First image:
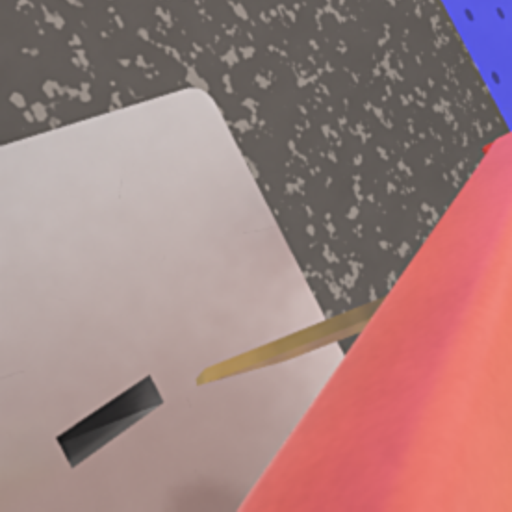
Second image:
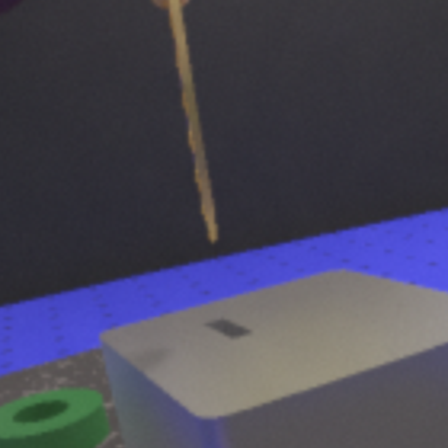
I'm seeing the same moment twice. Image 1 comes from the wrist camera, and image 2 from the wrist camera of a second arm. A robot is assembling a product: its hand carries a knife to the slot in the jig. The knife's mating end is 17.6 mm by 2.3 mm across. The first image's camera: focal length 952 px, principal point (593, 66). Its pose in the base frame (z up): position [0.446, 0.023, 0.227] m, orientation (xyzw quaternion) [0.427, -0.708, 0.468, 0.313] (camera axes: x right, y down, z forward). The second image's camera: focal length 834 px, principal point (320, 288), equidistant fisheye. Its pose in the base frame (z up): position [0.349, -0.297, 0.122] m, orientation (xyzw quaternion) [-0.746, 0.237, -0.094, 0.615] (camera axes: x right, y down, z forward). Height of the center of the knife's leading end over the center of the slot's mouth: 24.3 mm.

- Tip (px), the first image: (214, 377)
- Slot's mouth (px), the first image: (113, 418)
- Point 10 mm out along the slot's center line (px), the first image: (150, 404)
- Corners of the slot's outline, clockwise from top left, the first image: (55, 437), (149, 374), (164, 402), (72, 468)
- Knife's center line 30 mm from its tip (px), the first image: (344, 326)
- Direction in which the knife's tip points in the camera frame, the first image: [-0.84, 0.39, 0.37]
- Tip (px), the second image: (213, 238)
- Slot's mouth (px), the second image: (227, 328)
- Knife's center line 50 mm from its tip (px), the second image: (180, 44)
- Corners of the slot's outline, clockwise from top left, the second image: (203, 324), (223, 318), (254, 332), (232, 338)
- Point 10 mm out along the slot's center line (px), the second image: (220, 291)
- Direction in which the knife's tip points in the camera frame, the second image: [0.15, 0.96, 0.23]
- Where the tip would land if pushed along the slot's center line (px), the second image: (229, 329)
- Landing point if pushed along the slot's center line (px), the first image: (121, 414)
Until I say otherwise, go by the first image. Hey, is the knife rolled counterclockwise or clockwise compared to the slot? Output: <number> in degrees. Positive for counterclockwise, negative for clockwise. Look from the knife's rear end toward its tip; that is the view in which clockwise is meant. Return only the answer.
-17
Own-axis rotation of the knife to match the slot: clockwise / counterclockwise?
Counterclockwise
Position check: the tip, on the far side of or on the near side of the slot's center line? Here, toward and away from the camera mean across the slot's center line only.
Far side
